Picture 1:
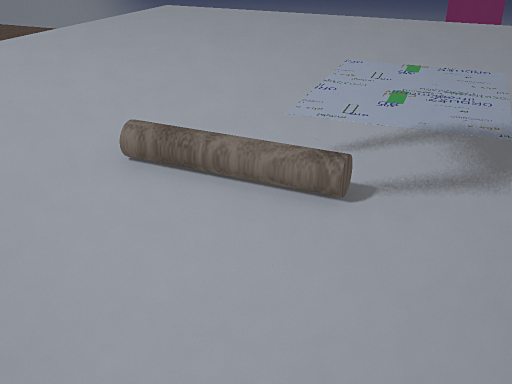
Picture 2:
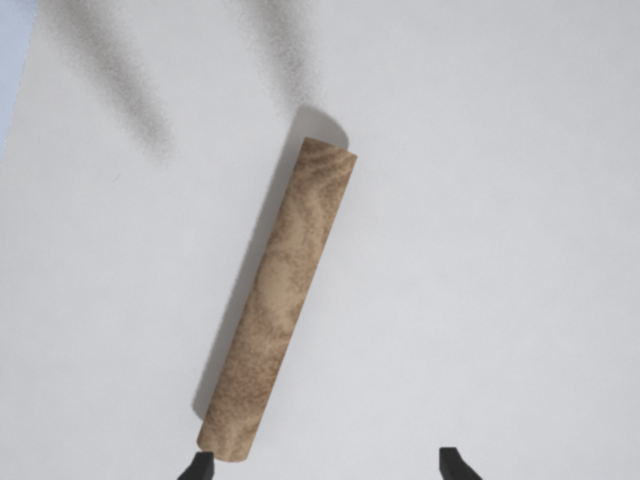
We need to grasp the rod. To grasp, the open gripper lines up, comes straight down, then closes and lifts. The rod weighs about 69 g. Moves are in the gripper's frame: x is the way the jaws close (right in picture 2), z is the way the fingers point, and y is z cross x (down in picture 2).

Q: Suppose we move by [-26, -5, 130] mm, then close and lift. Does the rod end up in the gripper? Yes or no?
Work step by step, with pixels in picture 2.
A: Open fingertips: [212, 339] and [340, 336]
Their height above the table: 13 mm
Way in: clear.
The fingers overlap it by 17 mm from their tips.
Width at the pads: 32 mm
Once gripped, the pads press on it about 20° from head-on.
Weight: about 69 g
Center of mass: [275, 300], 22 mm horizontally from the middle of where it's gripped
The pads can hold that.
Answer: Yes

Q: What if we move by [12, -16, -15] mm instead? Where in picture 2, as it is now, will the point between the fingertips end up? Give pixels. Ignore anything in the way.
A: [369, 429]

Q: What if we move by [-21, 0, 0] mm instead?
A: [258, 461]

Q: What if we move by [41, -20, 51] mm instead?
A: [428, 350]

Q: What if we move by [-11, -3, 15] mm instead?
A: [293, 431]

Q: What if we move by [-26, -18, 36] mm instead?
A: [254, 368]

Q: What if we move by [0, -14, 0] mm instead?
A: [326, 417]
